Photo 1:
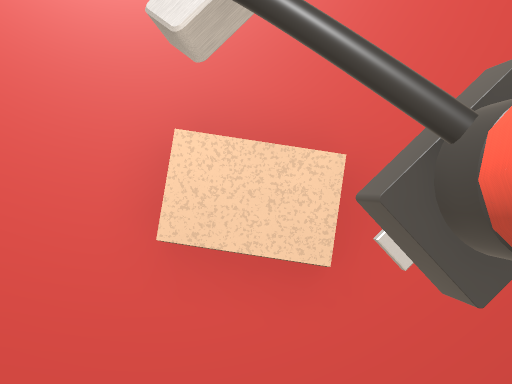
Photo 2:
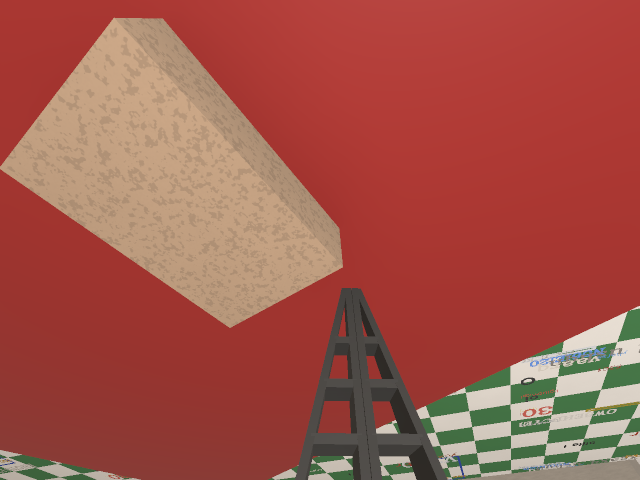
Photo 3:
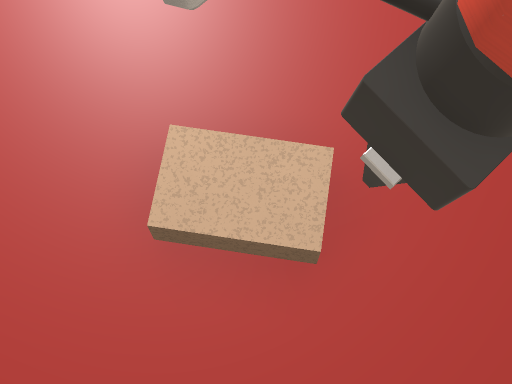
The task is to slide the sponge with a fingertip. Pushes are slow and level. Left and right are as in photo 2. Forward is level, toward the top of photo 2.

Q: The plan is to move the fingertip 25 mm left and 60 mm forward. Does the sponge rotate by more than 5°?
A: Yes

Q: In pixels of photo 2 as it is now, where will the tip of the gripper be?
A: [293, 176]

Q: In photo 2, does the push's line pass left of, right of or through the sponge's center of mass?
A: Right of it
